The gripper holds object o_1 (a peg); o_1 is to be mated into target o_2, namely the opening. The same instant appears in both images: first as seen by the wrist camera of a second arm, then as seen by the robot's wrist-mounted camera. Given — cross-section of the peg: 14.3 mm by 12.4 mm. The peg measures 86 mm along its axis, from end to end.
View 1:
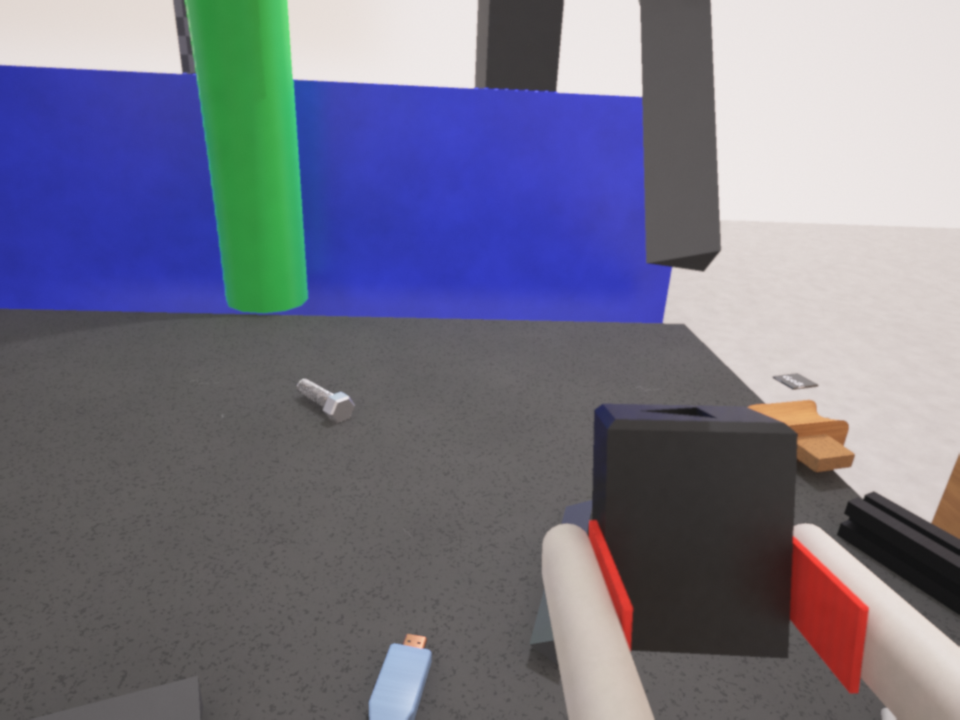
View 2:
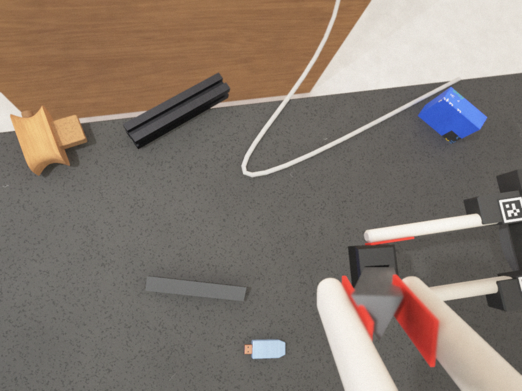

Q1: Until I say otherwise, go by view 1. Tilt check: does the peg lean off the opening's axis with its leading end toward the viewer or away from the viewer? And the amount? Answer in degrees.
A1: toward, 11 degrees
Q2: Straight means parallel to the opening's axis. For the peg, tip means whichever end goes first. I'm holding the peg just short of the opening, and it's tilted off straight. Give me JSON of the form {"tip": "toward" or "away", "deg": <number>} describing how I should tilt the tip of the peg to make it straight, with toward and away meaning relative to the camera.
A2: {"tip": "away", "deg": 11}
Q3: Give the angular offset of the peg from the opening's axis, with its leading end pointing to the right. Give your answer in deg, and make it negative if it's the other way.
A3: 3
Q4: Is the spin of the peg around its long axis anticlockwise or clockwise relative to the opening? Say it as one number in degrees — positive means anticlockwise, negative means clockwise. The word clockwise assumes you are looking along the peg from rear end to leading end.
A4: -3
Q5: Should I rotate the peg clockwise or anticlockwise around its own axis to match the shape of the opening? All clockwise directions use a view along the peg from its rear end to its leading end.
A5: anticlockwise
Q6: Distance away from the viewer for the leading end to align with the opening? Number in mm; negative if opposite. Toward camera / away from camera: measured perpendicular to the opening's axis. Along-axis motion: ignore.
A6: -5
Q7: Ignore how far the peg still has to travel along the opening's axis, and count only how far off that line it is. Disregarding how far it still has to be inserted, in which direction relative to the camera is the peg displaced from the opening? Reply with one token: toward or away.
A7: away
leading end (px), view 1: [689, 262]
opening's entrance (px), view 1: [683, 411]
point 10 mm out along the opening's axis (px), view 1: [685, 359]
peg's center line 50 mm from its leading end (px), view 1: [681, 24]
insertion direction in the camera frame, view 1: [-0.01, 1.00, 0.07]
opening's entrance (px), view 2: [377, 272]
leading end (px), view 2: [379, 275]
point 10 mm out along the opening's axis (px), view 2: [381, 274]
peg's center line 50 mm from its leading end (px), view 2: [378, 290]
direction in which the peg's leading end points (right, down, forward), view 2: [0.33, 0.10, 0.94]
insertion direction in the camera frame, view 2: [0.13, 0.13, 0.98]
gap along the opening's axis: 28 mm
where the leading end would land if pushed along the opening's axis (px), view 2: [369, 270]
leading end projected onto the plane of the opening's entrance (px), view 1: [685, 408]
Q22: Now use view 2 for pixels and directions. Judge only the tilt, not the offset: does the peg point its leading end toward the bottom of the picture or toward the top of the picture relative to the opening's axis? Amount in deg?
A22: up, 2 degrees
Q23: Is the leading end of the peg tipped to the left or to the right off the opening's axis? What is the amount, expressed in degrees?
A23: right, 12 degrees
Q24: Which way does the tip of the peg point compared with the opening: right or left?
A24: Right
